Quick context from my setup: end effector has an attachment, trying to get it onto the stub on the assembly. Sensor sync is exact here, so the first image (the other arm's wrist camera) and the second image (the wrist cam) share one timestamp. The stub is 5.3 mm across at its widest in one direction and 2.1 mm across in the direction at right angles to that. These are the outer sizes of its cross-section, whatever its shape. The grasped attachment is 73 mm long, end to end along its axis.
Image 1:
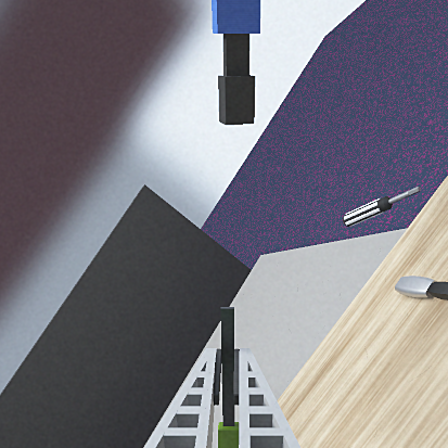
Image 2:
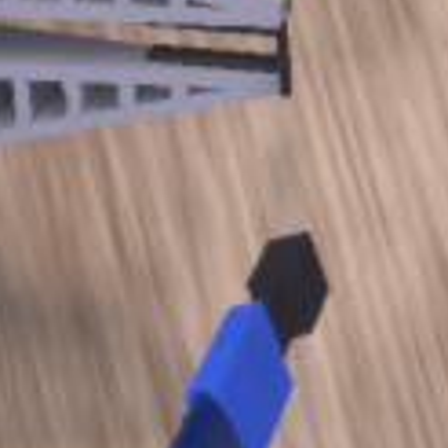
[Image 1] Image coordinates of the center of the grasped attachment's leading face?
(236, 123)
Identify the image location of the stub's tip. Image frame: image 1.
(227, 307)
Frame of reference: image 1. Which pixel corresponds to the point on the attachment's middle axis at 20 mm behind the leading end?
(236, 53)
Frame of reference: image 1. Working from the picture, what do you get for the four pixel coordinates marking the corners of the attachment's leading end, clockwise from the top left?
(218, 122), (247, 120), (255, 123), (225, 125)
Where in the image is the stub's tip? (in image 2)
(285, 83)
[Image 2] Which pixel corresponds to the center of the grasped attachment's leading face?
(299, 265)
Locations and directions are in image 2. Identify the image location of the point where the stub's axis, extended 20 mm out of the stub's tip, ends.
(289, 124)
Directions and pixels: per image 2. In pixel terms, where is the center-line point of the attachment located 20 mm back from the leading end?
(270, 328)
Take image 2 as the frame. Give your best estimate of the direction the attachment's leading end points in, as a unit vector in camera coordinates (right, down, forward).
[0.24, -0.58, 0.78]
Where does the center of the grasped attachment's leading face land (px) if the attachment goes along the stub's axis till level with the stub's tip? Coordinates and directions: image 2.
(285, 102)
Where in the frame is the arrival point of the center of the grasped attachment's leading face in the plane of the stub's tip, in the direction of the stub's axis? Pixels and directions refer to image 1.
(237, 307)
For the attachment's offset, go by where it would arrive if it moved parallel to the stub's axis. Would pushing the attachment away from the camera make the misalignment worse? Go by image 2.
Yes
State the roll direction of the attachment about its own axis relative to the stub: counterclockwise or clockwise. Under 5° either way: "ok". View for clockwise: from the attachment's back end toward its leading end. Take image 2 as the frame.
counterclockwise
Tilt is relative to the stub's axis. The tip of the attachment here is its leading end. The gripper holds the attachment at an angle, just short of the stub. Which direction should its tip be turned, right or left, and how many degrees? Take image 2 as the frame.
Left, 14.1 degrees
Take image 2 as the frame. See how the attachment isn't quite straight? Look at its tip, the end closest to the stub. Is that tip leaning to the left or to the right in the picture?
Right
